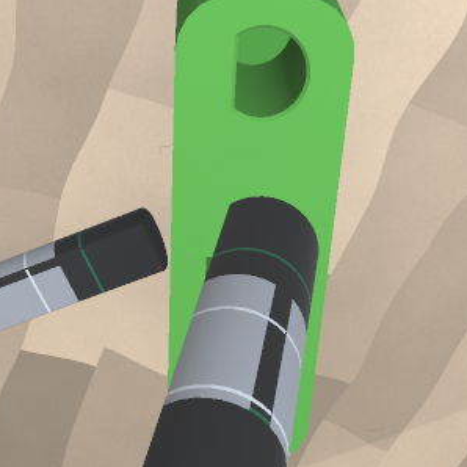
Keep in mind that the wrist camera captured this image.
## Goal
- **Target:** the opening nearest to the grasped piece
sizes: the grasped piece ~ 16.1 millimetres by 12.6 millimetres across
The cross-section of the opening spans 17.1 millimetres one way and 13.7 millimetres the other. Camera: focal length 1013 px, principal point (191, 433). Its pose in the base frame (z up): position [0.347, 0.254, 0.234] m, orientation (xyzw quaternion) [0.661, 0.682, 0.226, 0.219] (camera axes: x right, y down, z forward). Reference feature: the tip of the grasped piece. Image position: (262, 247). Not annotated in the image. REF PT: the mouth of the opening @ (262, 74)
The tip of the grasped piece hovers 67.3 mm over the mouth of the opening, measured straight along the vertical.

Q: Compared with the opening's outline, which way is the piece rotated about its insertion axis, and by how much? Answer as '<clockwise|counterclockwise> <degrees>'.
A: counterclockwise 3
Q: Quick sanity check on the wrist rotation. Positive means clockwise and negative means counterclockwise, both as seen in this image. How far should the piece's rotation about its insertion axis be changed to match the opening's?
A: 3°
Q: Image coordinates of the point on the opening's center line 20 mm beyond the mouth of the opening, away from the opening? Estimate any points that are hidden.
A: (269, 110)
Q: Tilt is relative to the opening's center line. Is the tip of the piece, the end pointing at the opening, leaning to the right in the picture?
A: Yes
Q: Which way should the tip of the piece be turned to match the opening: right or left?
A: Left
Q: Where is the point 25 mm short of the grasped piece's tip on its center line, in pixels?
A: (239, 338)
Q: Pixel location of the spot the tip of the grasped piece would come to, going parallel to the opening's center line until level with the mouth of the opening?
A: (242, 92)
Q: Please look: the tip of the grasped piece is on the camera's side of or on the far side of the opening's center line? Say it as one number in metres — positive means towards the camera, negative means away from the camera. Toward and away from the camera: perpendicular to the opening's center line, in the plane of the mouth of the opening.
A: -0.0026
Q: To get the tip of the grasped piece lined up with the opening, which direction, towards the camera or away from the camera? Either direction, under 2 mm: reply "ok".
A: Towards
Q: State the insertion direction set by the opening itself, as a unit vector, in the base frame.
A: [0.00, 0.00, -1.00]
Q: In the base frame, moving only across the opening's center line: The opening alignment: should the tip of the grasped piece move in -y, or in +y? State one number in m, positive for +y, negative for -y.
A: 0.0037
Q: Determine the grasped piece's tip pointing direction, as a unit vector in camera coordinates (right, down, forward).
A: [0.17, -0.59, 0.79]
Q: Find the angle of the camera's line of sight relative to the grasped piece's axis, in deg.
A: 27
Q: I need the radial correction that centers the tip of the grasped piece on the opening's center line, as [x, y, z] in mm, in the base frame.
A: [-3.5, 3.7, 0.0]
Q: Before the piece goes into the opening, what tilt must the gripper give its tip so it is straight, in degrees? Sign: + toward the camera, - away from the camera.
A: +2°
